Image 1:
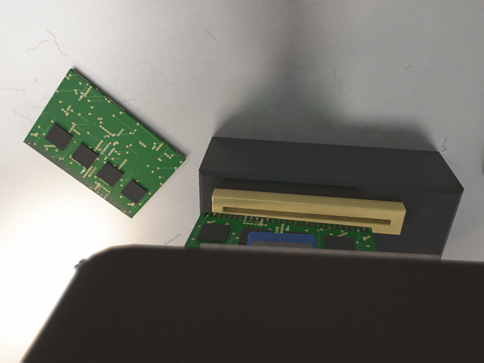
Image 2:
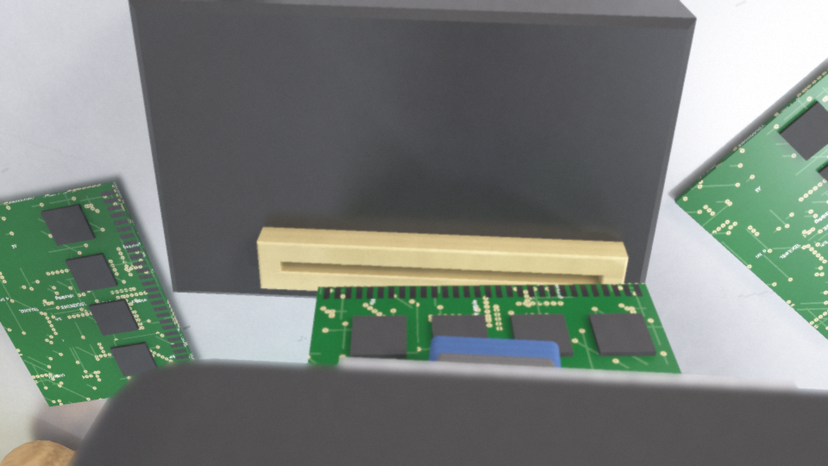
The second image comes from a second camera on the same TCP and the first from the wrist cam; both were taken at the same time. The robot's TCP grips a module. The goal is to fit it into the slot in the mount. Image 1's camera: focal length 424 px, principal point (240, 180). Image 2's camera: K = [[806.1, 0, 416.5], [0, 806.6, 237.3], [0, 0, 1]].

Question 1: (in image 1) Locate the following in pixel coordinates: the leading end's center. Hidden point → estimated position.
(284, 220)
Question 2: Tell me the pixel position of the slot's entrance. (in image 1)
(305, 216)
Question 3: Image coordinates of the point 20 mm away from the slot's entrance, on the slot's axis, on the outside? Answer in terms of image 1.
(307, 250)
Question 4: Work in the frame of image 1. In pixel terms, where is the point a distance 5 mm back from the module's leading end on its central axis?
(283, 227)
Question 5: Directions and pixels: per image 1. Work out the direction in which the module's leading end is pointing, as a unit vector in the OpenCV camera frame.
[0.17, -0.41, 0.89]
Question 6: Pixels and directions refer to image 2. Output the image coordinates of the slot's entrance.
(440, 274)
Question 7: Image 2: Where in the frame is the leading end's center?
(481, 287)
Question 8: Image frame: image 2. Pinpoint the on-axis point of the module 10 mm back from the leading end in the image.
(486, 322)
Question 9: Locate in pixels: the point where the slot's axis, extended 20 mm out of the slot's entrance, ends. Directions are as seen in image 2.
(438, 336)
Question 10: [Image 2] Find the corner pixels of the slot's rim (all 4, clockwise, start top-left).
(282, 262), (600, 276), (598, 285), (283, 272)
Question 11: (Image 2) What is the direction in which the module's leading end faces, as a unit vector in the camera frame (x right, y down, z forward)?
[-0.02, -0.57, 0.82]
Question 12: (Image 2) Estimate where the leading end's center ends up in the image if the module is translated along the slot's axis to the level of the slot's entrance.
(481, 275)
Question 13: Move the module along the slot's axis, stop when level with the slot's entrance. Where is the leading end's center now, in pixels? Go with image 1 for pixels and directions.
(284, 214)
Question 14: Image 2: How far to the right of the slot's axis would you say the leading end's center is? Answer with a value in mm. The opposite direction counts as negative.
8.0
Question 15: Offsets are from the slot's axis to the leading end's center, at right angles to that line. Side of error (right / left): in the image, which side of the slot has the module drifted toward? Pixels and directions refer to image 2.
Right
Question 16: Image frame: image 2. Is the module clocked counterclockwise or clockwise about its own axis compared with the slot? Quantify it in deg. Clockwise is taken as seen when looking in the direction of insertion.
1 deg counterclockwise
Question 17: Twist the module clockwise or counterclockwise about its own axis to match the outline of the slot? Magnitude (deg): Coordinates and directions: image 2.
1 deg clockwise
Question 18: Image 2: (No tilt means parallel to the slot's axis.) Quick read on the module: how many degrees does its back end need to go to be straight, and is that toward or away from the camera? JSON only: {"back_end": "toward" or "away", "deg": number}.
{"back_end": "toward", "deg": 5}
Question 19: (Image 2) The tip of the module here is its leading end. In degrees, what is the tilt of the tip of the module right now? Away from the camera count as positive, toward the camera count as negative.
-5°
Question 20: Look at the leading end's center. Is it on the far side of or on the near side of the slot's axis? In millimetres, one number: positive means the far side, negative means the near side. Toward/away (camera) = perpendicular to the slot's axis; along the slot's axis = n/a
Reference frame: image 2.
0.4
